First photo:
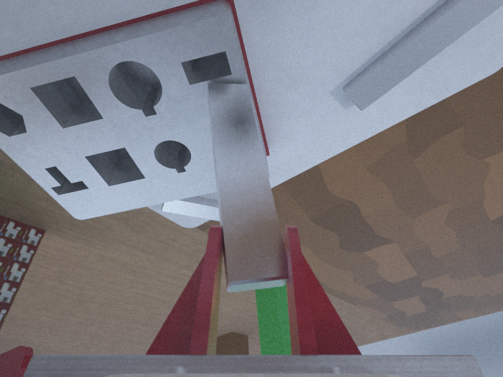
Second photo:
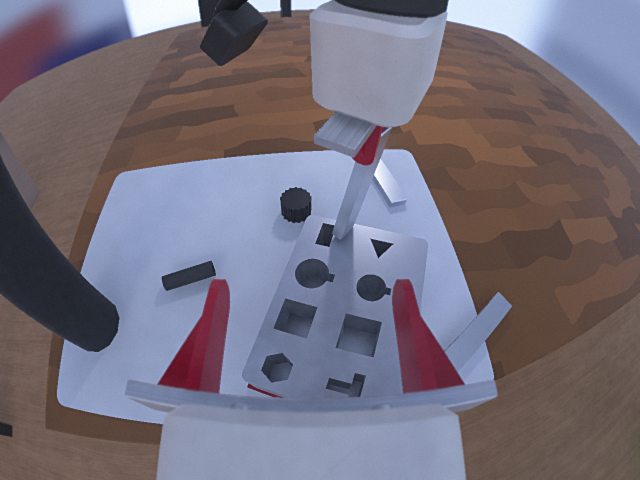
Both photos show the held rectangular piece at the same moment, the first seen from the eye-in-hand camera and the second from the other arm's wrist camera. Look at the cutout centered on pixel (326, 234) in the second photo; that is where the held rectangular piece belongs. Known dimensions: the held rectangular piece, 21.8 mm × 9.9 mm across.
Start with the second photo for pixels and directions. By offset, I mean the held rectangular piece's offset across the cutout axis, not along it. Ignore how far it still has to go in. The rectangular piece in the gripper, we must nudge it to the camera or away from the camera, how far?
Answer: To the camera, 3.4 mm.

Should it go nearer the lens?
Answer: Yes

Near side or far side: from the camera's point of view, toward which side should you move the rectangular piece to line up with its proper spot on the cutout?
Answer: Near side

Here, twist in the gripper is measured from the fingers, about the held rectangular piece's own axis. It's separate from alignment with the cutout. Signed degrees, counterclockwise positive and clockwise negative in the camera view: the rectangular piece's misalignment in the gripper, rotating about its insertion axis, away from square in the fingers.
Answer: -8°

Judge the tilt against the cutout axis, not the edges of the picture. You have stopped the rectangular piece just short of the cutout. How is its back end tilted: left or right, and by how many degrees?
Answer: Right, 11°

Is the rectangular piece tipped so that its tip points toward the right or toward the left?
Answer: Its tip points toward the left.

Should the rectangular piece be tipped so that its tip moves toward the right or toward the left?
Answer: Its tip should move toward the right.

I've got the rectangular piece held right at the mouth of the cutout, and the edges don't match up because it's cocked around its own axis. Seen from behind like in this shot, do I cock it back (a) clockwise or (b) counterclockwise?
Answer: b

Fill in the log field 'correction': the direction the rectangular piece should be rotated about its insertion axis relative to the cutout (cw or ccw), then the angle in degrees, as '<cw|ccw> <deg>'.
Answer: ccw 19

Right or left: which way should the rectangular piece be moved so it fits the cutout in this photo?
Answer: left
